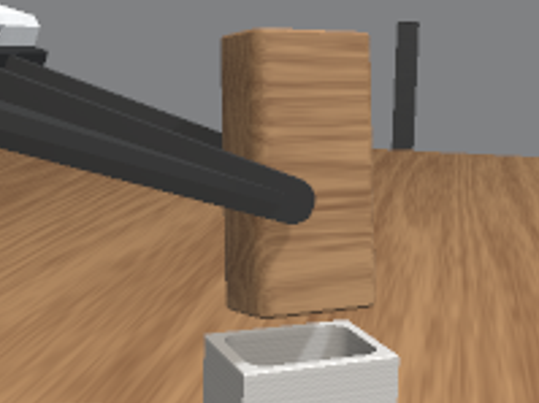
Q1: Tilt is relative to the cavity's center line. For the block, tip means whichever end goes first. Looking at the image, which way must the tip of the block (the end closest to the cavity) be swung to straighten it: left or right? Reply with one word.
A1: left

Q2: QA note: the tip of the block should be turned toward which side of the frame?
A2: Left

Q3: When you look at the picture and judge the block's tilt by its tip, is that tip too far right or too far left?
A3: The tip is too far right.

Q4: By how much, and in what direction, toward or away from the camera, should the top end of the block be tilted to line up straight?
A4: 8° toward the camera
